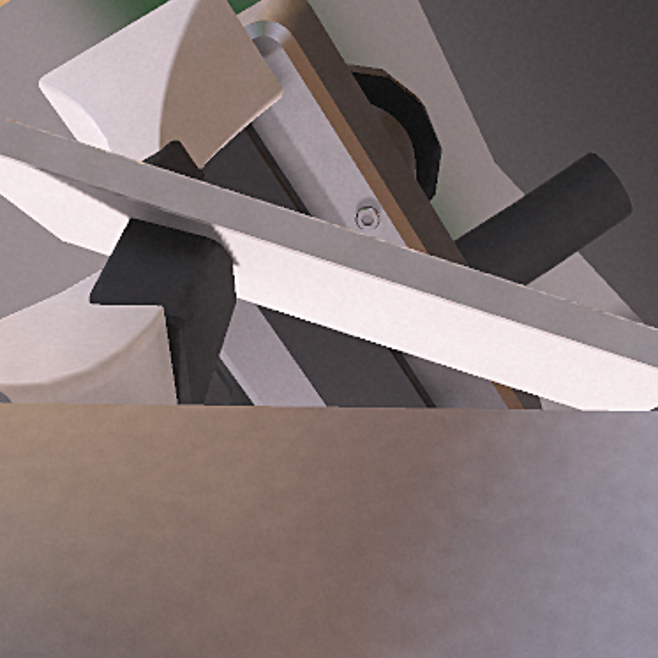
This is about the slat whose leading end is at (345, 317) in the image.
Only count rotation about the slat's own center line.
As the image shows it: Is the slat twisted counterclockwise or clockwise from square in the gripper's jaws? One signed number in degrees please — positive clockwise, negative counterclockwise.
17
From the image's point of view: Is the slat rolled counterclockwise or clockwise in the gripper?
clockwise
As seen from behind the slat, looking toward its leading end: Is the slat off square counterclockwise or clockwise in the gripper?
clockwise
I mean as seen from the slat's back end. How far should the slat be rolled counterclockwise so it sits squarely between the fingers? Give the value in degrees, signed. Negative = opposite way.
17
